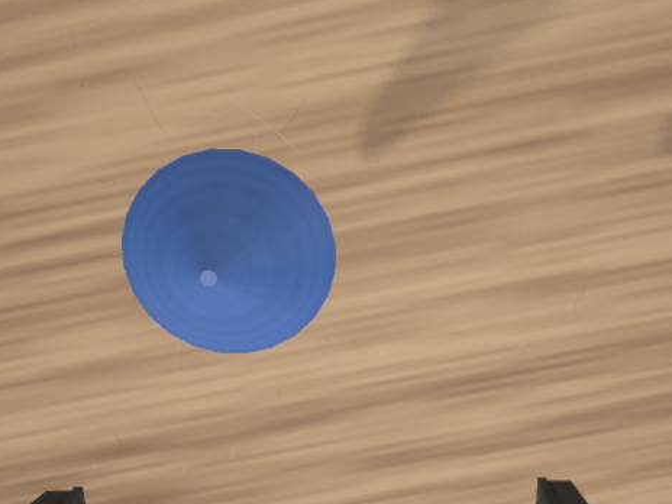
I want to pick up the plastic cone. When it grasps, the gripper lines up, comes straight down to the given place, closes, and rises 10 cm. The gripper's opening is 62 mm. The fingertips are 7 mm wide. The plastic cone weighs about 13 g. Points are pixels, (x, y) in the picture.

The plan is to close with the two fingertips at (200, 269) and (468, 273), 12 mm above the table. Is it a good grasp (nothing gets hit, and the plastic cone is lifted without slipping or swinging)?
No
